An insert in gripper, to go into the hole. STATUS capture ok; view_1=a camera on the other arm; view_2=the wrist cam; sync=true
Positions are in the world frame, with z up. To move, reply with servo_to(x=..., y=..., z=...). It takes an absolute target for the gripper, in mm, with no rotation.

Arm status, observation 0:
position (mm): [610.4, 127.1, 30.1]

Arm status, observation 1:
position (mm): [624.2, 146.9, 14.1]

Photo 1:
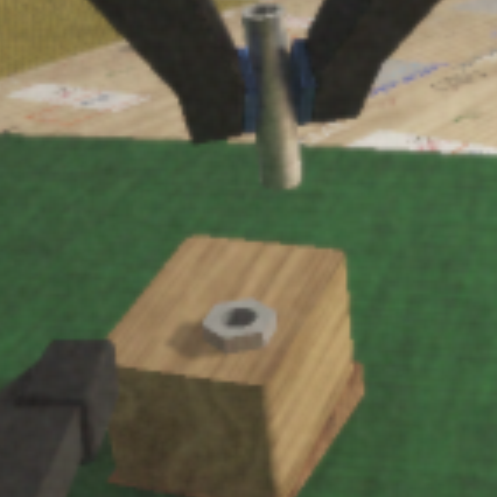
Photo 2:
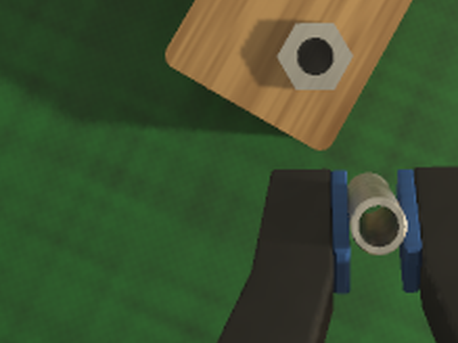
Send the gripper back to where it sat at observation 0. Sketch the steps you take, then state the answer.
Now at [624.2, 146.9, 14.1]
Move by [-13.8, -19.8, 16.0]
x: 624.2 - 13.8 = 610.4
y: 146.9 - 19.8 = 127.1
z: 14.1 + 16.0 = 30.1
So: servo_to(x=610.4, y=127.1, z=30.1)
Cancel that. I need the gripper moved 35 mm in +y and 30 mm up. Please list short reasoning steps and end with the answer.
Now at [624.2, 146.9, 14.1]
Move by [0.0, 35.0, 30.0]
x: 624.2 + 0.0 = 624.2
y: 146.9 + 35.0 = 181.9
z: 14.1 + 30.0 = 44.1
So: servo_to(x=624.2, y=181.9, z=44.1)
